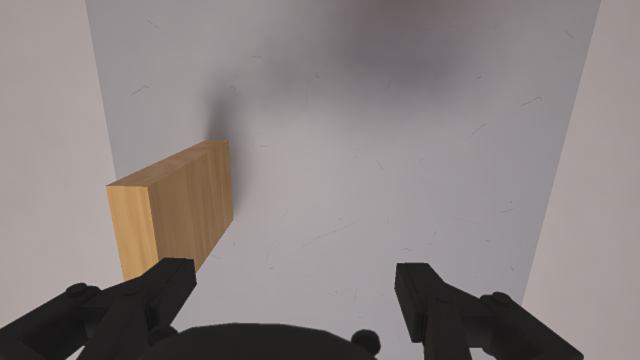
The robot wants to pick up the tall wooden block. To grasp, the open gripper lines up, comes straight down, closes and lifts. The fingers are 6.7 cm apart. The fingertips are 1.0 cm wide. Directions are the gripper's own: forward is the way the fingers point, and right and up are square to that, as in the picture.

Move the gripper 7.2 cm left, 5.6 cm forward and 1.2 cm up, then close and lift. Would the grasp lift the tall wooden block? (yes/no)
yes

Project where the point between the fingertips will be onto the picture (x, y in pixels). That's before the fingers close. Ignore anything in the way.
(162, 185)

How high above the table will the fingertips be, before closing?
8.5 cm
